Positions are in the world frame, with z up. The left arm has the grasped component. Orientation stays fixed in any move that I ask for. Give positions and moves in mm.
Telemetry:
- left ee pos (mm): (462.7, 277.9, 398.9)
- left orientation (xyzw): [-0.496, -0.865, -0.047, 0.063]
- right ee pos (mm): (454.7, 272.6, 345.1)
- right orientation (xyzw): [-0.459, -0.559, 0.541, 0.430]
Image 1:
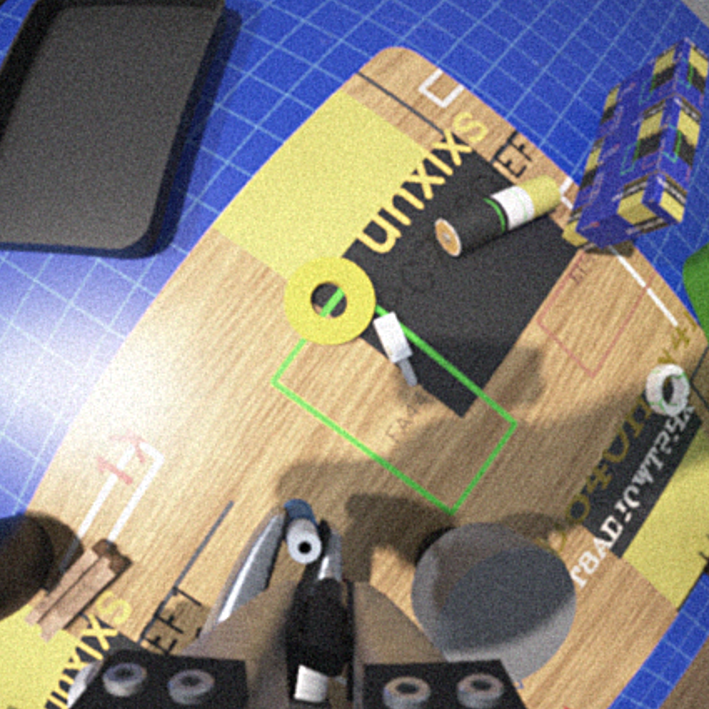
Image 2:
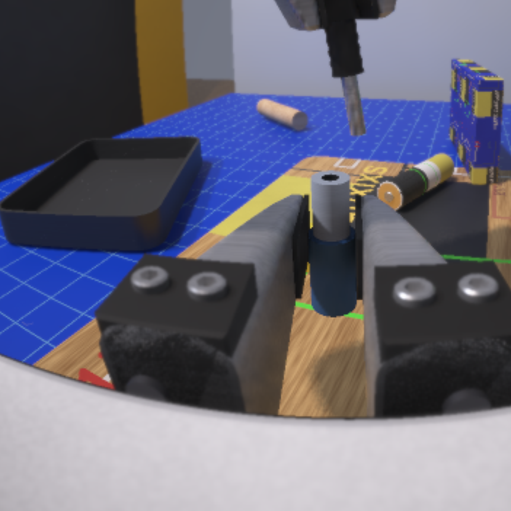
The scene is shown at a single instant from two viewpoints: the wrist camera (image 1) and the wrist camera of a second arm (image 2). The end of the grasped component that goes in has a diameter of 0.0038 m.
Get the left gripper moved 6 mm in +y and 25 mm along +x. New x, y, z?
(487.7, 283.9, 398.9)
